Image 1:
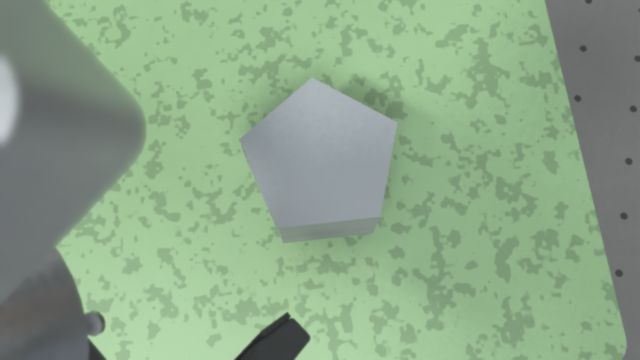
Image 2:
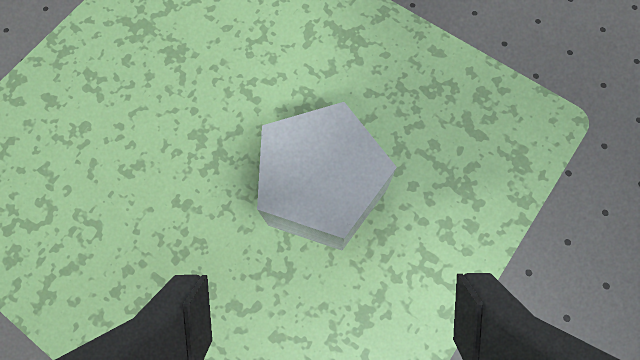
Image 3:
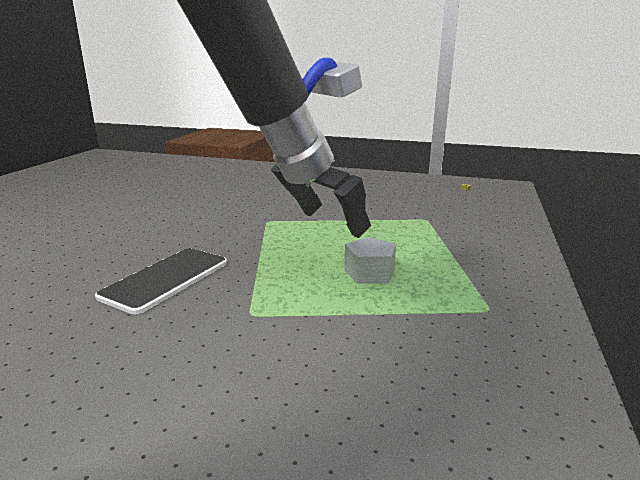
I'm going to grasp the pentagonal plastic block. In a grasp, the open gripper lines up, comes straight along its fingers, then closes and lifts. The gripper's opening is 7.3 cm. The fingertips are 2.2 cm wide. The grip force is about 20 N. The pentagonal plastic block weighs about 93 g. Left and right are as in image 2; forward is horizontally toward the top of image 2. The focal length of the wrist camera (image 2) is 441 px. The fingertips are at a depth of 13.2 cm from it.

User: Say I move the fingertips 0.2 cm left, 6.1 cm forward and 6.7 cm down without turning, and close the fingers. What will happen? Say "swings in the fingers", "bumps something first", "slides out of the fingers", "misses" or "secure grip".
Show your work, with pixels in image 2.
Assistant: Open fingertips: [251, 180] and [401, 178]
Their height above the table: 2.2 cm
Way in: clear.
The fingers overlap it by 2.3 cm from their tips.
Width at the pads: 6.2 cm
Once gripped, the pads press on it head-on.
Weight: about 93 g
Center of mass: [321, 178]
The pads can hold that.
Answer: secure grip
